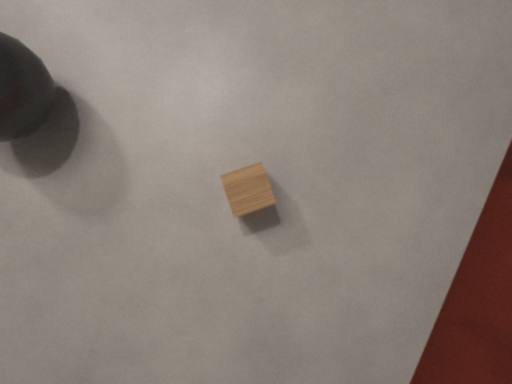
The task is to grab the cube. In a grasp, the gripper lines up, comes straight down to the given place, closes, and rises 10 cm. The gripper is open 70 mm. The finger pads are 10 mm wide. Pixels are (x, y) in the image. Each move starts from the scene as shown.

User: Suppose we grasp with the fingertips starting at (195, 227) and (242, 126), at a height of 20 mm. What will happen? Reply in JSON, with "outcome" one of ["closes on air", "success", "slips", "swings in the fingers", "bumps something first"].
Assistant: {"outcome": "slips"}

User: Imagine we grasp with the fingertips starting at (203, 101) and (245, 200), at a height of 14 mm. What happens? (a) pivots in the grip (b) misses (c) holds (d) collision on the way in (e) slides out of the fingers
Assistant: d

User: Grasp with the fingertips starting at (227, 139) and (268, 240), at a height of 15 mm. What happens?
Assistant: It's held firmly, and lifts cleanly.

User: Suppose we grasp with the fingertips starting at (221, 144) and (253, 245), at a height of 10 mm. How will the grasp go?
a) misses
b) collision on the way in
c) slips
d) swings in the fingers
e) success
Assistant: e

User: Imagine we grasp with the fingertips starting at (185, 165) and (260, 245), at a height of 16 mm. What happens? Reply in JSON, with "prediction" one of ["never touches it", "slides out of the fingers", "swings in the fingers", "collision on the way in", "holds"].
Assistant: {"prediction": "slides out of the fingers"}

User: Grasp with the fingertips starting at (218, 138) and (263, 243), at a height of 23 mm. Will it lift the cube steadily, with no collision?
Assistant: Yes.

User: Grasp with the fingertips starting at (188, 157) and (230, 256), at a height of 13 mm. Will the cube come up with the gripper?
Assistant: No.

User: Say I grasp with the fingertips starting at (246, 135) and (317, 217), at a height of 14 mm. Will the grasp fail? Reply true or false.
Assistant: true

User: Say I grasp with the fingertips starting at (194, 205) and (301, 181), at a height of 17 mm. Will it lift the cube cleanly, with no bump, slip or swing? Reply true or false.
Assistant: true

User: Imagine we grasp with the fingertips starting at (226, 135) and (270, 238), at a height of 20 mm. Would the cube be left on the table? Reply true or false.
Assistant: false

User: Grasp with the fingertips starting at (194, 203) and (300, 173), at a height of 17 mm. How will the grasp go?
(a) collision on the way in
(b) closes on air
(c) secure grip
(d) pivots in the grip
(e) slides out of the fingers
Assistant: c
